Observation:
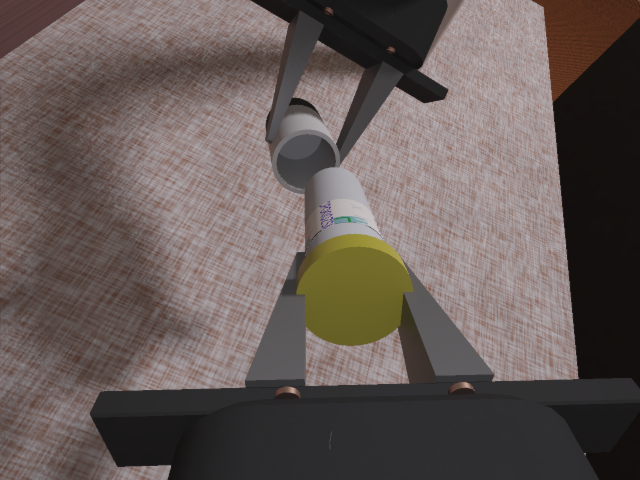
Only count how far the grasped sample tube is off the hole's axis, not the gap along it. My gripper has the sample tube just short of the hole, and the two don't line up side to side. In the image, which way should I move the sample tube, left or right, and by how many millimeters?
Left, 6 mm
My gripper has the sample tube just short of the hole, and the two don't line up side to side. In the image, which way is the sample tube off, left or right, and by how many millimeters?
Right, 6 mm
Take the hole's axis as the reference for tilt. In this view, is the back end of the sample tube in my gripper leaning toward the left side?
Yes
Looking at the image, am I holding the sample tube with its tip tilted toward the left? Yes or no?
No
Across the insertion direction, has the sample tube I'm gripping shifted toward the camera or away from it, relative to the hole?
It has shifted away from the camera.
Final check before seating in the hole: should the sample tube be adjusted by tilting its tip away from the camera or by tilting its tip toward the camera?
It should be adjusted by tilting its tip 10° toward the camera.
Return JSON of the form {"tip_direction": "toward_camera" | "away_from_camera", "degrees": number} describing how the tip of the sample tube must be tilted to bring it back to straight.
{"tip_direction": "toward_camera", "degrees": 10}
